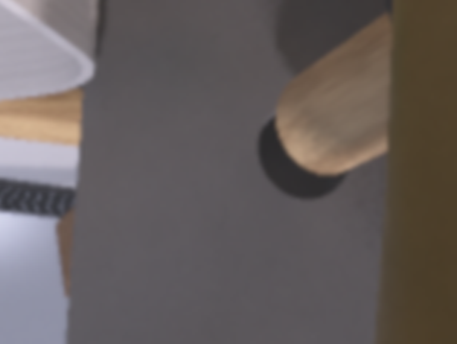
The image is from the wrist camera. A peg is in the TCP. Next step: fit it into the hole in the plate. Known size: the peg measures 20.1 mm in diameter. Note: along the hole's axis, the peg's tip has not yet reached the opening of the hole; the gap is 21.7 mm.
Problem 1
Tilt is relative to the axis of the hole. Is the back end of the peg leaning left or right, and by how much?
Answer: Right, 15.6°

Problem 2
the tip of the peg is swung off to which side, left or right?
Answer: left

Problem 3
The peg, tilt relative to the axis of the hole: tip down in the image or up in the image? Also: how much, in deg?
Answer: 0.4° up

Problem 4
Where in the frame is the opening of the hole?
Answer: (304, 149)

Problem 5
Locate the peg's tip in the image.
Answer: (321, 121)

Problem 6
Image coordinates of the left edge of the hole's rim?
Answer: (257, 148)

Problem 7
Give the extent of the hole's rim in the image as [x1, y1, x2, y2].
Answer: [257, 101, 351, 199]

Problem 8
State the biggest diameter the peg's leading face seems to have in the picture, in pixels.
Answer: 104

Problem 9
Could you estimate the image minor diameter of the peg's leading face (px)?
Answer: 85

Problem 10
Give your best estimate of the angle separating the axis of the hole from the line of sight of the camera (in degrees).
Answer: 16.7

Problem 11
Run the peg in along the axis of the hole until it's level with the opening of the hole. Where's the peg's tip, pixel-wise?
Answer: (304, 148)
